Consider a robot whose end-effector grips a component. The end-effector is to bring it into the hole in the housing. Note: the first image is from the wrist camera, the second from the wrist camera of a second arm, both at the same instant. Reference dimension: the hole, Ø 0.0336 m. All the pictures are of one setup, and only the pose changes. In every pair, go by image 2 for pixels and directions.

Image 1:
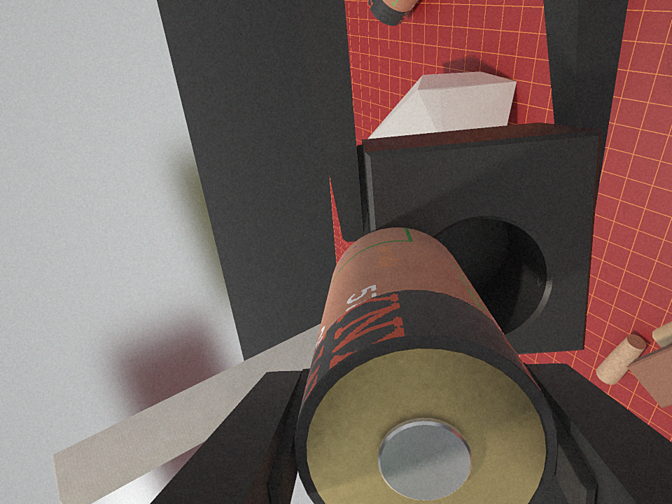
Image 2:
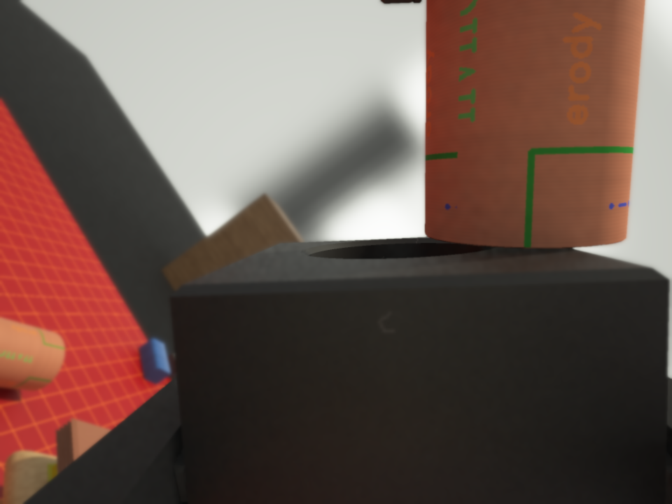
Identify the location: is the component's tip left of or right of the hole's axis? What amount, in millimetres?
Right, 21 mm
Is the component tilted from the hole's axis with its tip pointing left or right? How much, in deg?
Left, 2°
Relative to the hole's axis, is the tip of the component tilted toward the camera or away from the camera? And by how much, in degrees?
Away, 3°

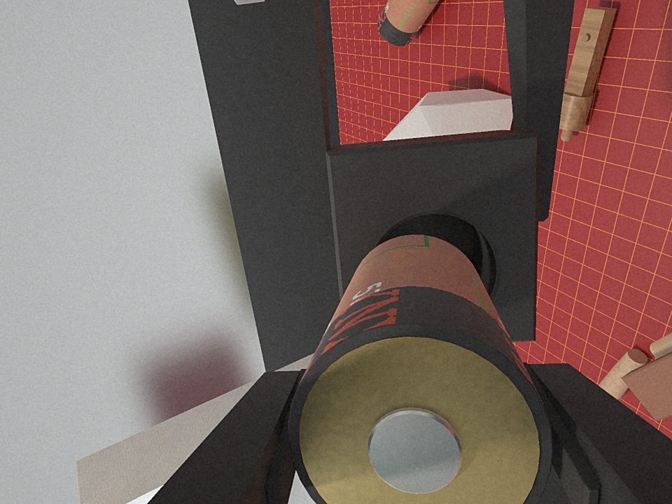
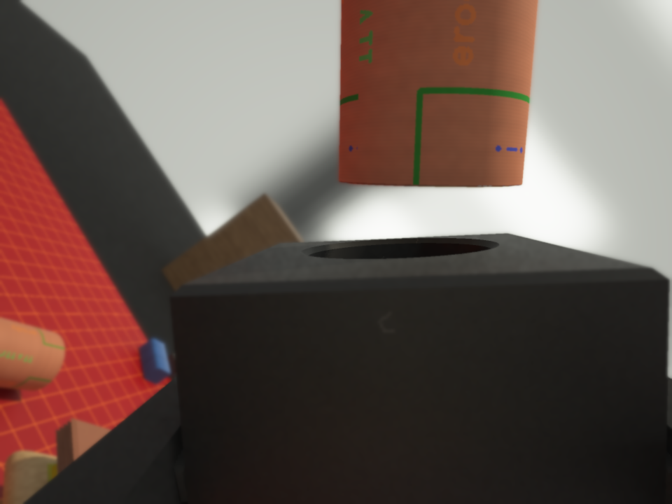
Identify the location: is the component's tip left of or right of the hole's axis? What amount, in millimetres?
Right, 6 mm
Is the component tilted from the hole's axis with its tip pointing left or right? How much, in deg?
Left, 4°
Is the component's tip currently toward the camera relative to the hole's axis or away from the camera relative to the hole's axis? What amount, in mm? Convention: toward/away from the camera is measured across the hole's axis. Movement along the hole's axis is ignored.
Away, 3 mm
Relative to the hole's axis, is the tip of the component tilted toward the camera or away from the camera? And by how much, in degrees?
Away, 4°
